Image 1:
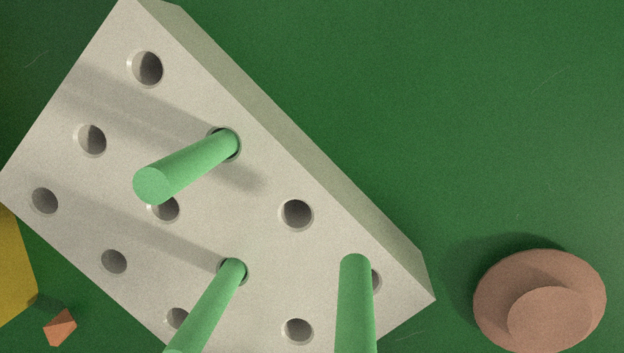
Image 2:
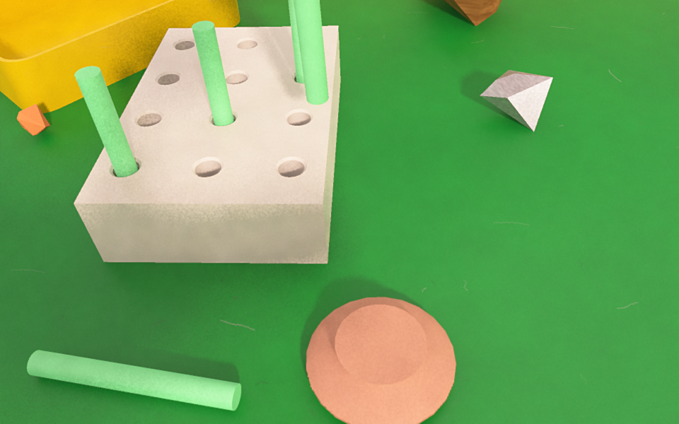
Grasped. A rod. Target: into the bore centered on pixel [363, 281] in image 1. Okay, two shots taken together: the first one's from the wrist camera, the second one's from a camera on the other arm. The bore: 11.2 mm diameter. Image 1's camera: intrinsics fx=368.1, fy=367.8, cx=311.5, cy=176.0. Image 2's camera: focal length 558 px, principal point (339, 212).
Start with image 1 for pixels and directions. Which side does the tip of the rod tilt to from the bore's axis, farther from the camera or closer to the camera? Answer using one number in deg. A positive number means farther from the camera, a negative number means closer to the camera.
-3
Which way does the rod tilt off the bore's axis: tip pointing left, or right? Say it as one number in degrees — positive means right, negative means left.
-1
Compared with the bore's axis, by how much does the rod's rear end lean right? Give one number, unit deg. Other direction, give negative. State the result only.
1
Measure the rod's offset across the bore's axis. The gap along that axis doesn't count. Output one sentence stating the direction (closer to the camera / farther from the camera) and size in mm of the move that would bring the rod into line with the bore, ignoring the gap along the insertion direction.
Move it 19.6 mm farther from the camera.
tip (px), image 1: (355, 266)
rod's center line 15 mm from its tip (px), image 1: (355, 300)
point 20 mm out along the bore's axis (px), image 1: (363, 317)
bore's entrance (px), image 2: (291, 166)
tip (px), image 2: (317, 98)
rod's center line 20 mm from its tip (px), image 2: (312, 55)
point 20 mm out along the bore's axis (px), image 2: (286, 127)
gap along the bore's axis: 22.8 mm
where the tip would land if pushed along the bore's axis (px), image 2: (320, 142)
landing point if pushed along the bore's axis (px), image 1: (356, 232)
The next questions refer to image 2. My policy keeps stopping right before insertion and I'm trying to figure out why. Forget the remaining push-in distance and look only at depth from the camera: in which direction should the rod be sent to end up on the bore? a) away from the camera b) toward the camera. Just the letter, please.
b
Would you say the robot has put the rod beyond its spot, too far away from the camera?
Yes
